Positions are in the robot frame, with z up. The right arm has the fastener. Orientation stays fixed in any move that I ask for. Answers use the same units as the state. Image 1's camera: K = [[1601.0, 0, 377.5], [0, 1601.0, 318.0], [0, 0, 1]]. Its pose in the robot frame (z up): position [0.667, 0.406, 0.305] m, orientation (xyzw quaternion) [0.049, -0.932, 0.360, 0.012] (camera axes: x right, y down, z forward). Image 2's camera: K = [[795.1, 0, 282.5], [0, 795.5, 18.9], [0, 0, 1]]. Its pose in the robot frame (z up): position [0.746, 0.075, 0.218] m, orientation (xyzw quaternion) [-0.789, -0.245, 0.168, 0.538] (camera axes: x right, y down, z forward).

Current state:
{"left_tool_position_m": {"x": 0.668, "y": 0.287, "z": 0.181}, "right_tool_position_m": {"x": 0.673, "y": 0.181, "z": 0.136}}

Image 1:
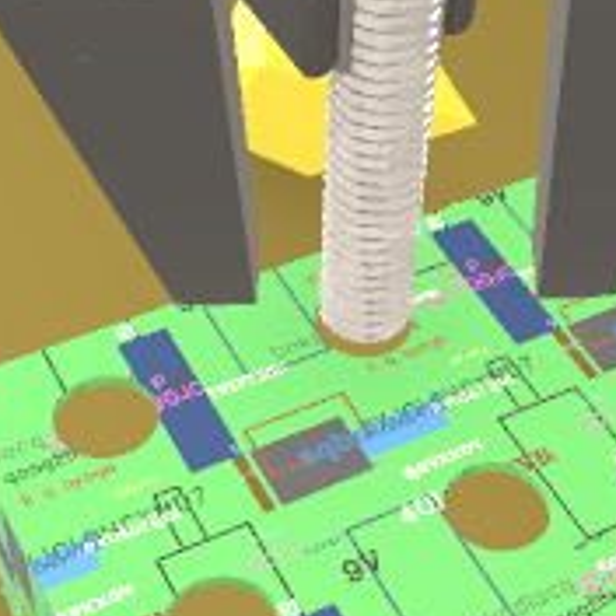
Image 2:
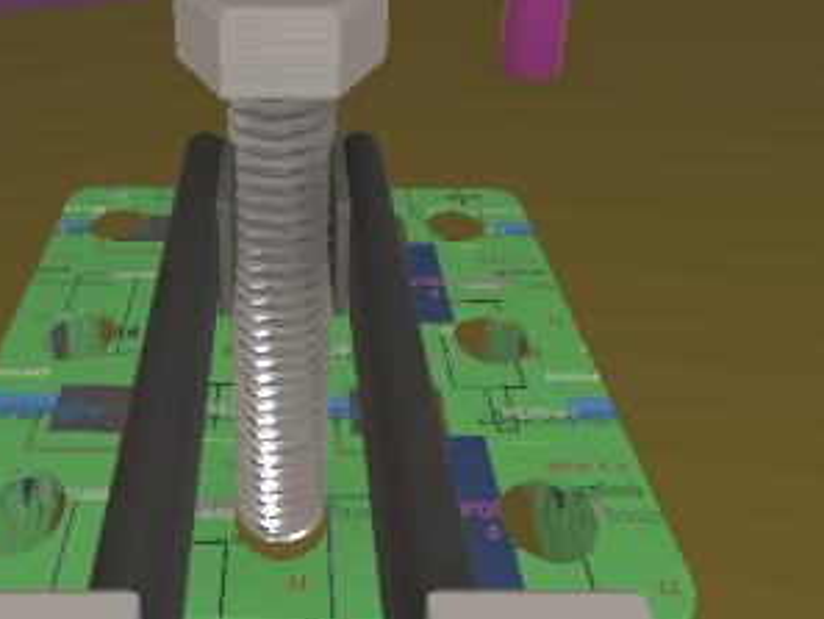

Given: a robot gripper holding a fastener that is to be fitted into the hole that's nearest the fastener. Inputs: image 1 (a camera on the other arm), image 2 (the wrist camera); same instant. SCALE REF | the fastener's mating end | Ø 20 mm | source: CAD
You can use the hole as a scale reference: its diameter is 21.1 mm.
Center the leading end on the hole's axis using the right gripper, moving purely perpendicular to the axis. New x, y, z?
{"x": 0.673, "y": 0.181, "z": 0.136}
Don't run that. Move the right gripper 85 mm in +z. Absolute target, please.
{"x": 0.673, "y": 0.181, "z": 0.221}
